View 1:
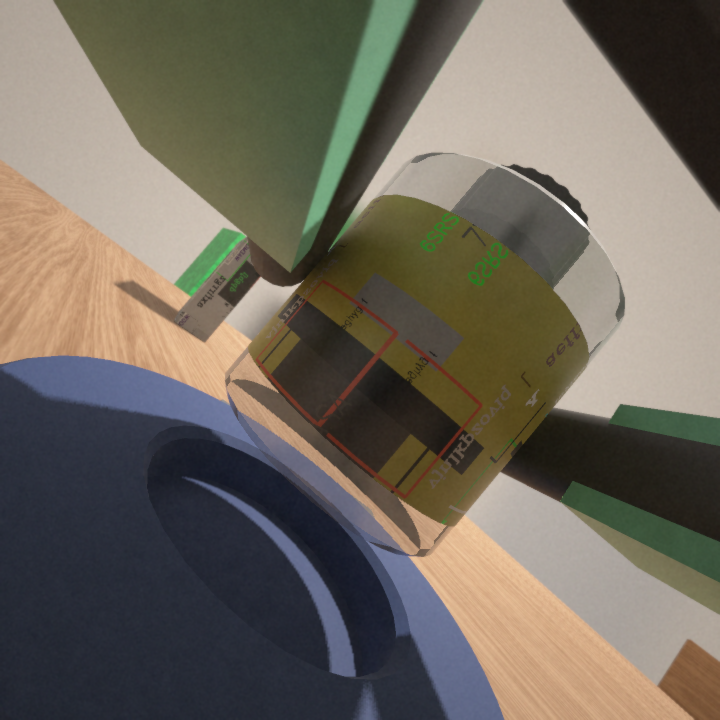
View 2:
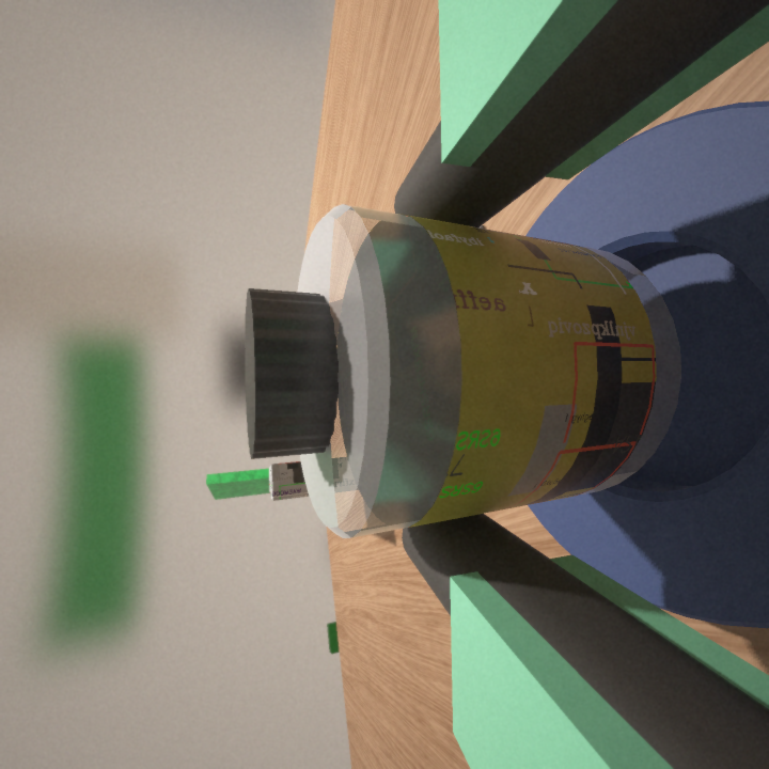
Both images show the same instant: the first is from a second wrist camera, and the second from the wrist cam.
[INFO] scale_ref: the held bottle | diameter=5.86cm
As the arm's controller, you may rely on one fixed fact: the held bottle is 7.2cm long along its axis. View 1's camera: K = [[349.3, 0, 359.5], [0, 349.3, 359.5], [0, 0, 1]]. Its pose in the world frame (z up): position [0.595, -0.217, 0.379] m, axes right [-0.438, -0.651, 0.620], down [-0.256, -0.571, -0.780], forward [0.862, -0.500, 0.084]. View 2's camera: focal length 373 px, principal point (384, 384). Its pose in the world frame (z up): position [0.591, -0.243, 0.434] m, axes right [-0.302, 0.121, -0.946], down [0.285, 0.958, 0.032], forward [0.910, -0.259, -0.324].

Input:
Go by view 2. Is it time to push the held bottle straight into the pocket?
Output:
No. Swing the held bottle's back end 4° away from the camera, pivoting on its leading end. Shift the held bottle 5.6 mm towards the camera. Then guide it straight in.
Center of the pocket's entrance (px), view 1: (288, 521)
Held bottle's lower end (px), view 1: (327, 455)
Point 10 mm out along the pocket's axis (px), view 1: (318, 482)
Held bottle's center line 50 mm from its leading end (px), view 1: (466, 290)
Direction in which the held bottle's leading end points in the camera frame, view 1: [-0.64, 0.76, -0.02]
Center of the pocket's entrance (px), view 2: (618, 368)
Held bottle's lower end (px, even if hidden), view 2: (555, 372)
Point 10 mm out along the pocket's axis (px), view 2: (587, 369)
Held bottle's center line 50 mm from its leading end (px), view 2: (367, 373)
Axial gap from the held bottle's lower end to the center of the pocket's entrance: 14.6 mm
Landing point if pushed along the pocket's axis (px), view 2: (599, 370)
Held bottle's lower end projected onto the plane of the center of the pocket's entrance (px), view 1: (286, 507)
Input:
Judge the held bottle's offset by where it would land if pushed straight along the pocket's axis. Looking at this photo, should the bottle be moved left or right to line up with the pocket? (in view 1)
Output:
It should be moved right.
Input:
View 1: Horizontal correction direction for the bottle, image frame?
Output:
right
